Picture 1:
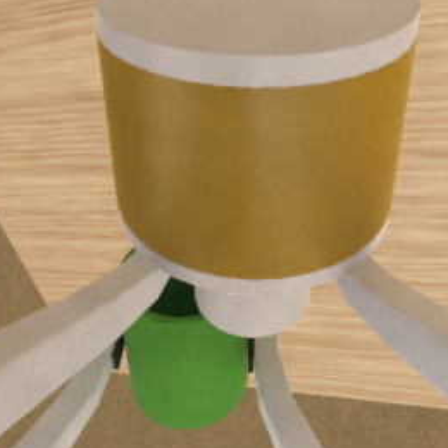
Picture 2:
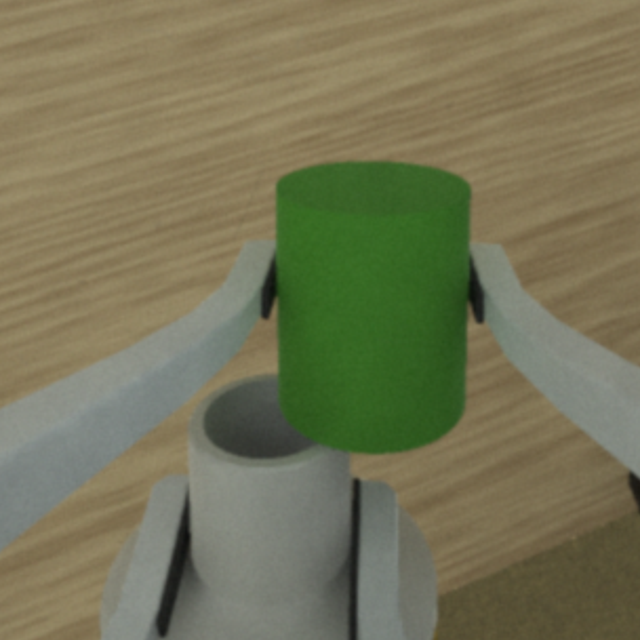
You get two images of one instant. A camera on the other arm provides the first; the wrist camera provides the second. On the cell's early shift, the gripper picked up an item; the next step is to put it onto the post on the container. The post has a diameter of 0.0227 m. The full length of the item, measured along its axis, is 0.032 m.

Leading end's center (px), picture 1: (183, 269)
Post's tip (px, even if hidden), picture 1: (252, 290)
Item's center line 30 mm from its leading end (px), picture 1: (189, 366)
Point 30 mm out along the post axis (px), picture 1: (250, 388)
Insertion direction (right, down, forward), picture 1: [0.00, -0.89, -0.46]
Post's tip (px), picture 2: (270, 415)
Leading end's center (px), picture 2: (371, 395)
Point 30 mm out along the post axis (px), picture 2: (266, 209)
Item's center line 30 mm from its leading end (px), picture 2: (372, 197)
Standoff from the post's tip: 0 mm
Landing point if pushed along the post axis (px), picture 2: (371, 395)
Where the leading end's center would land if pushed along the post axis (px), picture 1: (183, 269)
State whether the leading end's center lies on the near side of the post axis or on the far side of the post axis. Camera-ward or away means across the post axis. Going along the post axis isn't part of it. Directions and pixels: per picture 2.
Far side
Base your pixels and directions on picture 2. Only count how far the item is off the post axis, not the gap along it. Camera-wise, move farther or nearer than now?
Nearer
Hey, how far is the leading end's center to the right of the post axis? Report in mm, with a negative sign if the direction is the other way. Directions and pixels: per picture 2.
15
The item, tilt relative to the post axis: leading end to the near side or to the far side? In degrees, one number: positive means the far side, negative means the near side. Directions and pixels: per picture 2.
0.0
